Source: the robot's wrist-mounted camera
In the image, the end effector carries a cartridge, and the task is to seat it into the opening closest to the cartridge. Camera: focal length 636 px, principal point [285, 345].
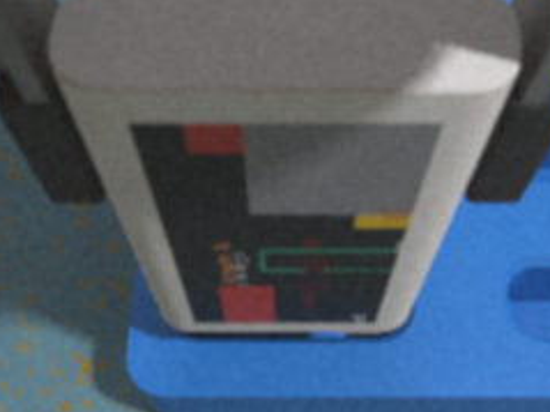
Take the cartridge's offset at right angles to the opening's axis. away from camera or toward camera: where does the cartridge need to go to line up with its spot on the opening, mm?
away from camera, 4.9 mm
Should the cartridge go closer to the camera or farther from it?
Farther
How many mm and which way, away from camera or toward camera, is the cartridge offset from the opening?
4.9 mm toward the camera.
